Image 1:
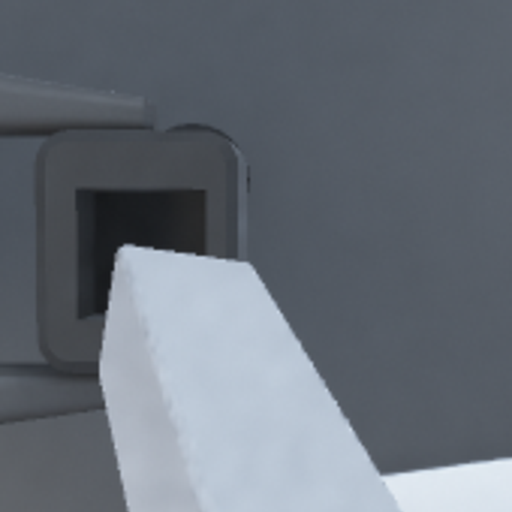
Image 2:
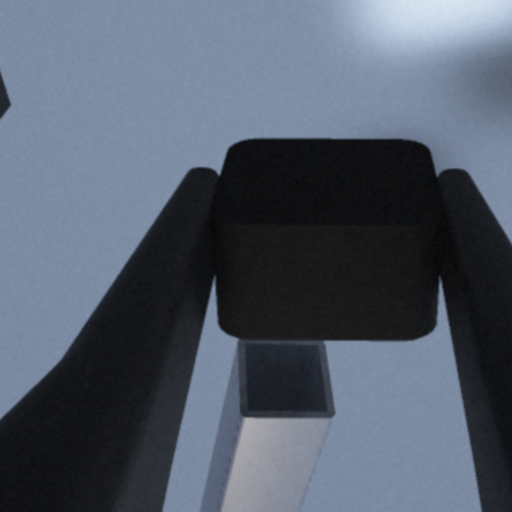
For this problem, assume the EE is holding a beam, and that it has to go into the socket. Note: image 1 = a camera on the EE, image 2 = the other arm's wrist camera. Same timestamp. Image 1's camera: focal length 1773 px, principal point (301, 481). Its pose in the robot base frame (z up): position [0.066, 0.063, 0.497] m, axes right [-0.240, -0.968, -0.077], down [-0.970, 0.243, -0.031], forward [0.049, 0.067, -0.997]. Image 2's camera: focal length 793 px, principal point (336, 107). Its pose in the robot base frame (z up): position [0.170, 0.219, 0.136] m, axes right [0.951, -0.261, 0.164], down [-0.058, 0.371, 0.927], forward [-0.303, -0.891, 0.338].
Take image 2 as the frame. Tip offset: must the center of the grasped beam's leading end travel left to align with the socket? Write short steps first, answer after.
Leading end at (285, 376), socket at (326, 287)
Gap along the axis ≈ 28.9 mm
Pushed straight in, it lands at (282, 262)
Its miss has a component of 44.4 px left
Scale that way ≈ 5.11 px/mm
Offset = 44.4 / 5.11 = 8.7 mm
So: No
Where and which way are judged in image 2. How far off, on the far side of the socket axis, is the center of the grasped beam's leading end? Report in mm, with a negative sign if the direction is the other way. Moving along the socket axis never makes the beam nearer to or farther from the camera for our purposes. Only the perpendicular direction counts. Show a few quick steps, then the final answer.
Leading end at (285, 376), socket at (326, 287)
Gap along the axis ≈ 28.9 mm
Pushed straight in, it lands at (282, 262)
Its miss has a component of 26.6 px away from the camera
Scale that way ≈ 2.96 px/mm
Offset = 26.6 / 2.96 = 9.0 mm
So: +9.0
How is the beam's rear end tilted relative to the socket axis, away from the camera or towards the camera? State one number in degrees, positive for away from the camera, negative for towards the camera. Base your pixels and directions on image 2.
+12
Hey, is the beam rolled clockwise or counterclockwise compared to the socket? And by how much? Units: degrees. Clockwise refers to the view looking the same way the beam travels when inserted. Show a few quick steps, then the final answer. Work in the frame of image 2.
Across its leading end, its midline runs from (238, 375) to (330, 377)
Matched to the socket, that would run from (239, 369) to (330, 383)
So it's rolled about 9° clockwise
So: 9° clockwise
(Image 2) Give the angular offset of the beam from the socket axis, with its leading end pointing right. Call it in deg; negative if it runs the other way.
+11
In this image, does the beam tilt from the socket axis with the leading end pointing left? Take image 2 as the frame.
No
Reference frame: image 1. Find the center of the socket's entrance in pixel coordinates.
(141, 255)
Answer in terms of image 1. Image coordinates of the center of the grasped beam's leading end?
(176, 321)
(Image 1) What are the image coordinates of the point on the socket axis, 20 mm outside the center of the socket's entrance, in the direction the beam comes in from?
(125, 256)
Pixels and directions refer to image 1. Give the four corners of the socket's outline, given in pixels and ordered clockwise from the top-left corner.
(75, 188), (207, 189), (206, 321), (77, 320)
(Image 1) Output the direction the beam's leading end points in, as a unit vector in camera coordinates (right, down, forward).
[-0.17, -0.34, 0.92]
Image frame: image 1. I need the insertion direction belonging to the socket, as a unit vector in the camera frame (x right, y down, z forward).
[0.03, -0.14, 0.99]
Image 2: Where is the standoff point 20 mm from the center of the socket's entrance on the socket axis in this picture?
(326, 371)
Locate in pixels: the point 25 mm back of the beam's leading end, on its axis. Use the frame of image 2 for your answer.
(266, 442)
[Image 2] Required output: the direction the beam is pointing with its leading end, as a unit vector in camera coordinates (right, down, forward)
[0.21, -0.80, -0.55]
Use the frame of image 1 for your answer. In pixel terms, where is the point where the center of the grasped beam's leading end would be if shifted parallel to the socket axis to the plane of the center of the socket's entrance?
(195, 312)
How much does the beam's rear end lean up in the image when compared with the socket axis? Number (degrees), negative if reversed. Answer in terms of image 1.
-12
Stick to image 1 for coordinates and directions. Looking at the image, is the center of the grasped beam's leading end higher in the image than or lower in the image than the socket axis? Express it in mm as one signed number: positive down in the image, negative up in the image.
+9.2
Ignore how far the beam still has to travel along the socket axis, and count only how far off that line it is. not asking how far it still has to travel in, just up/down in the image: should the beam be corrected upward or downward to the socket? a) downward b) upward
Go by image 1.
b
